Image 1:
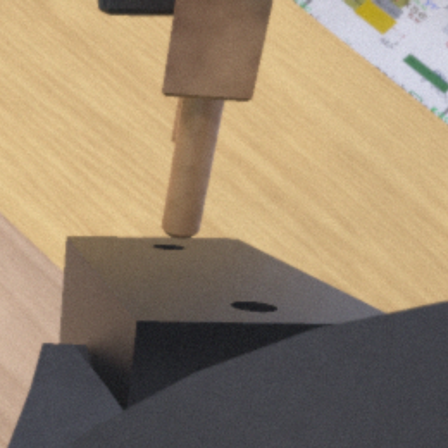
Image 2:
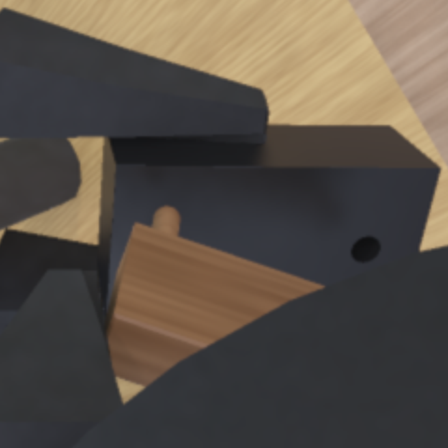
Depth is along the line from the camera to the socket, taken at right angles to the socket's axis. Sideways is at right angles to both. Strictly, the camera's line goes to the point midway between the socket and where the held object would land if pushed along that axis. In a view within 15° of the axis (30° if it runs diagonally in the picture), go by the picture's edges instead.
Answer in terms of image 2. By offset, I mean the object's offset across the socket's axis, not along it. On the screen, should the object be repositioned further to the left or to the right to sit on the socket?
It should be repositioned further to the left.
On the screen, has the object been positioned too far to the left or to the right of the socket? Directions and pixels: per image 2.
It has been positioned too far to the right.
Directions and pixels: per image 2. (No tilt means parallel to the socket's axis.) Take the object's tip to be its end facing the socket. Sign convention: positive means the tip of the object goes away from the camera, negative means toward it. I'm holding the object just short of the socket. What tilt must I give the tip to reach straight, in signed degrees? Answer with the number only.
-7
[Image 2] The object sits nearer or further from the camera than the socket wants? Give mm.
Nearer, 4 mm.
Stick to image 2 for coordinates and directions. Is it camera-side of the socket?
Yes.
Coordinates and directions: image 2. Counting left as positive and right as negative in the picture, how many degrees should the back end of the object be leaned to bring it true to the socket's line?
-10°
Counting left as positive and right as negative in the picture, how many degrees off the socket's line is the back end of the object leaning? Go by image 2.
10°
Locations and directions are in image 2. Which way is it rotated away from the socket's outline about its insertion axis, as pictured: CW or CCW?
CW
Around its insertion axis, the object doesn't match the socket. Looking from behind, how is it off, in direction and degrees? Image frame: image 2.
Clockwise by 15°
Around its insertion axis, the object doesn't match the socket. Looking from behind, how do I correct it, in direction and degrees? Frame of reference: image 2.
Counter-clockwise by 15°
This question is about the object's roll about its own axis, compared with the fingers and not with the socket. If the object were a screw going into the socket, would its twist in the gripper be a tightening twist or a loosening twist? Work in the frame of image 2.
It would be a tightening twist of 15 degrees.
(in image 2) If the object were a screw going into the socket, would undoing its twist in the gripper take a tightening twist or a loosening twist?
It would take a loosening twist of 15 degrees.
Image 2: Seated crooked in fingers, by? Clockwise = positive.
+15°
